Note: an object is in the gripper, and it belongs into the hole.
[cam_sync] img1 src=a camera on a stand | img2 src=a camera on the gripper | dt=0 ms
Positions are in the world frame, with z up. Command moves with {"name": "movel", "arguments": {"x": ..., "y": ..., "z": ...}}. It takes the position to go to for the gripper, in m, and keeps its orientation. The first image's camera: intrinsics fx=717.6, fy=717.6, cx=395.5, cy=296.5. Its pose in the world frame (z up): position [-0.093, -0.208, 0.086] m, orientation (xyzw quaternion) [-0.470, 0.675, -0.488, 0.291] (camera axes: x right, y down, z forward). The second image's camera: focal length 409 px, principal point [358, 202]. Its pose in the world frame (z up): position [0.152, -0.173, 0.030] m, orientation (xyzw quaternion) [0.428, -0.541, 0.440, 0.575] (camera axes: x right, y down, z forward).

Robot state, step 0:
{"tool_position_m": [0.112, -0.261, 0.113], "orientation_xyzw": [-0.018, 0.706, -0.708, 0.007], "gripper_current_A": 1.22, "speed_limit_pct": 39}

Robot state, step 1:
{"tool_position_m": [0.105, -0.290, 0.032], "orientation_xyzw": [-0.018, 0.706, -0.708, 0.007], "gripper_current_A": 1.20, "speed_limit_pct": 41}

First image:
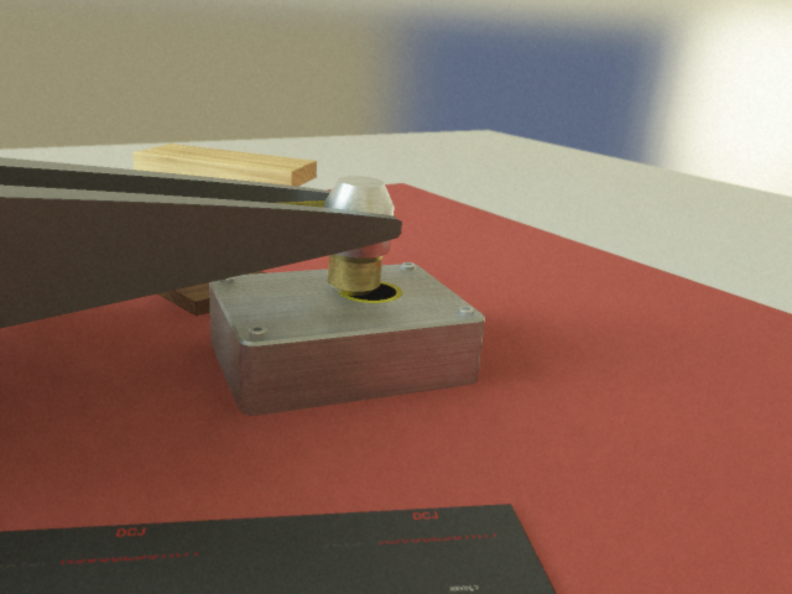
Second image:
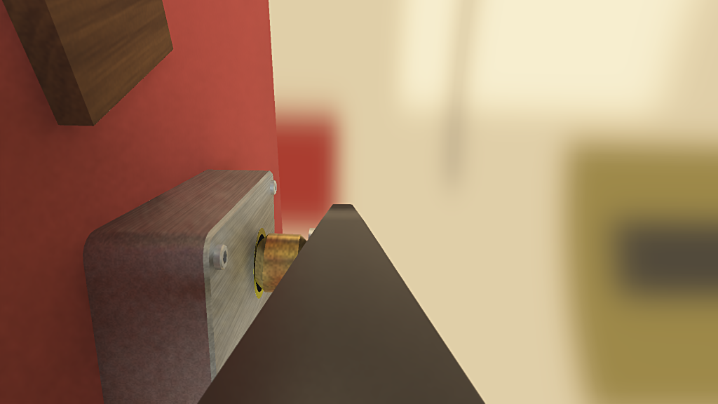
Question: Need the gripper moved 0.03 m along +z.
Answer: {"name": "movel", "arguments": {"x": 0.105, "y": -0.290, "z": 0.062}}

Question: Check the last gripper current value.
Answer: 1.20 A

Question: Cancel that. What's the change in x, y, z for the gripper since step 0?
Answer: [-0.007, -0.029, -0.081]
